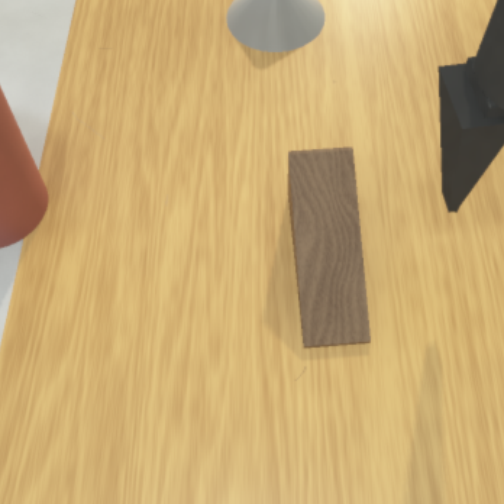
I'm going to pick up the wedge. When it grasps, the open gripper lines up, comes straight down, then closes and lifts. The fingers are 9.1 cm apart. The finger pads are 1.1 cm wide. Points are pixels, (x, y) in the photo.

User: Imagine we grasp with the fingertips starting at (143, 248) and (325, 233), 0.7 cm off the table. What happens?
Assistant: A finger hits the wedge on the way in.
